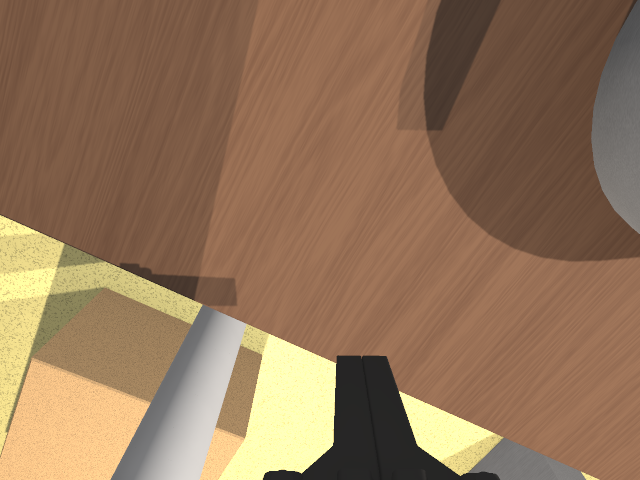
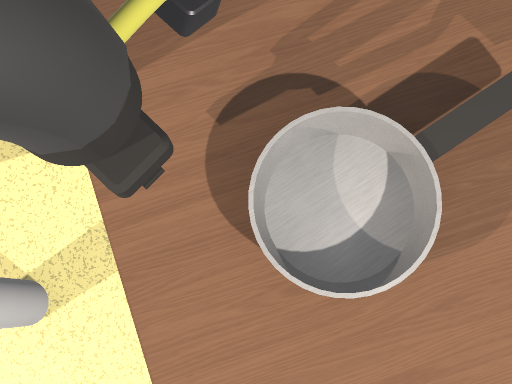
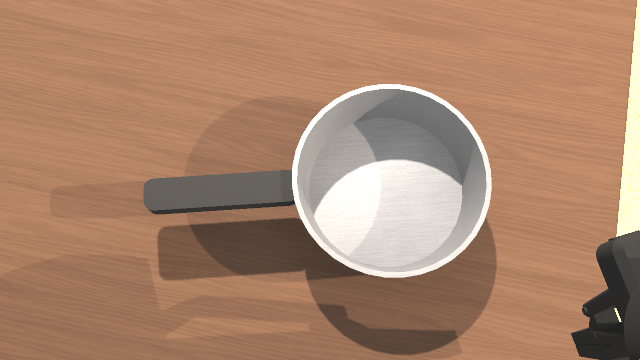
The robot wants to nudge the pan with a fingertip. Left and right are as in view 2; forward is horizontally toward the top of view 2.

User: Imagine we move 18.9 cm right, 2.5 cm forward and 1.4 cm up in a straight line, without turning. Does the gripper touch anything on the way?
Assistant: No.
